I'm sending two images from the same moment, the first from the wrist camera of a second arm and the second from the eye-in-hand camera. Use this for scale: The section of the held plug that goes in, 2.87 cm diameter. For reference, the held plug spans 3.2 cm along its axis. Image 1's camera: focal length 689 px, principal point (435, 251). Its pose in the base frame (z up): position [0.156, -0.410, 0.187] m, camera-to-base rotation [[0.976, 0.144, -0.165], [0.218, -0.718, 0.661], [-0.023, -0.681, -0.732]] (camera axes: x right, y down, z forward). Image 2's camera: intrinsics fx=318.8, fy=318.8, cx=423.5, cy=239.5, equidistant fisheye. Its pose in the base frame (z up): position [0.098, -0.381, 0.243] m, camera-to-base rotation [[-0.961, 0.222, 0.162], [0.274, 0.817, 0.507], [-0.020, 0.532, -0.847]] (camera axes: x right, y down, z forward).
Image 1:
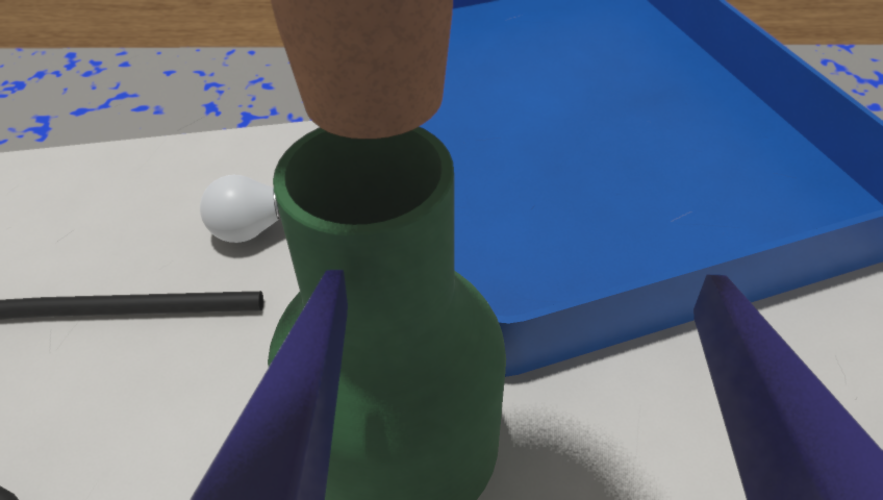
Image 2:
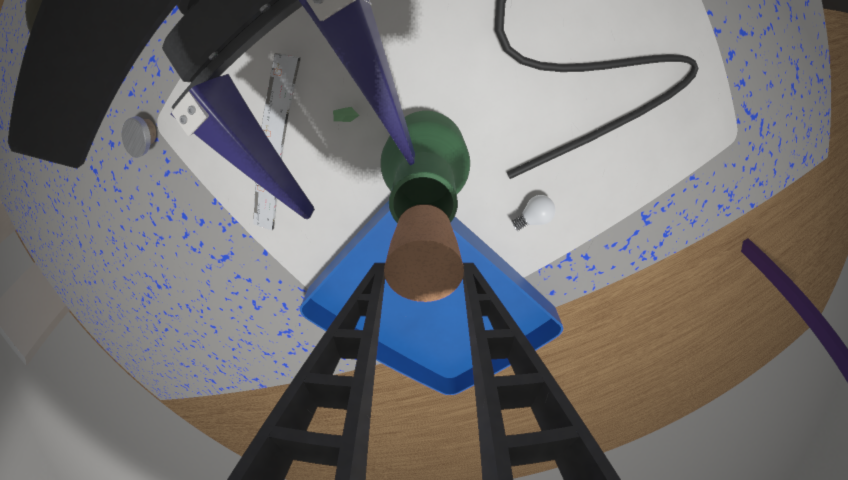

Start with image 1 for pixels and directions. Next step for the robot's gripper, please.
Move the held plug 3 mm to the left and 6 mm nearer to the camera. Then push it straight in.
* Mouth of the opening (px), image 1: (363, 169)
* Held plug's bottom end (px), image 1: (373, 97)
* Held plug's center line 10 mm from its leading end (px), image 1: (368, 47)
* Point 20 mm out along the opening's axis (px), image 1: (351, 76)
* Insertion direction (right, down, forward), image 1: [0.02, 0.68, 0.73]
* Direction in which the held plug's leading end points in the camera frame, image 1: [0.03, 0.71, 0.71]
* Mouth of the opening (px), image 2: (423, 205)
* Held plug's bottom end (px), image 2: (424, 228)
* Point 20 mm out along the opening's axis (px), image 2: (422, 225)
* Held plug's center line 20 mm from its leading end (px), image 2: (424, 254)
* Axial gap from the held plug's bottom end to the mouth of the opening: 12 mm
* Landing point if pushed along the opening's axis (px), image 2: (424, 216)
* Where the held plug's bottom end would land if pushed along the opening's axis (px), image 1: (379, 149)

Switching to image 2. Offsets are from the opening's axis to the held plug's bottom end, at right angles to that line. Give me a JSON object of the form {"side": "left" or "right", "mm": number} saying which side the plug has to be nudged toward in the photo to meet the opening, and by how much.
{"side": "left", "mm": 1}
